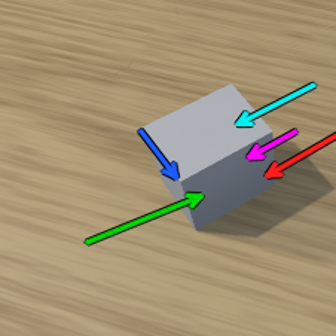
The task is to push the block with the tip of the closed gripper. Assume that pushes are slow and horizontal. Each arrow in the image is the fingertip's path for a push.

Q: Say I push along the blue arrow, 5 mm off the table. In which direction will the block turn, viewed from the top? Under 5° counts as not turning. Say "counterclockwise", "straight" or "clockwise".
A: counterclockwise
